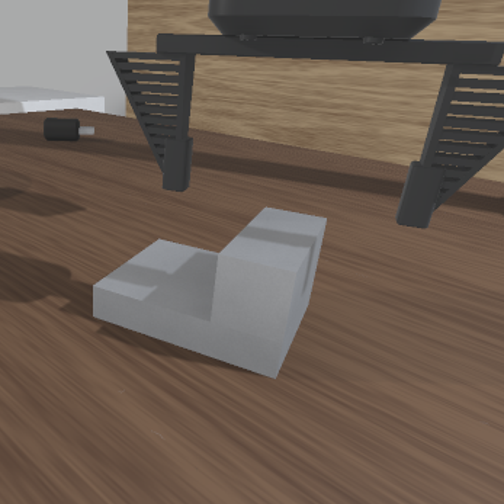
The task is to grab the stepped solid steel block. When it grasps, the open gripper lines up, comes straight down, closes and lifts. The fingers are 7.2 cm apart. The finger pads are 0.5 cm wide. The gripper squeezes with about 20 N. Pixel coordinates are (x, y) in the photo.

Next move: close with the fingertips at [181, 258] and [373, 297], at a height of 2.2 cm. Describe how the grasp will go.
It's held firmly, and lifts cleanly.
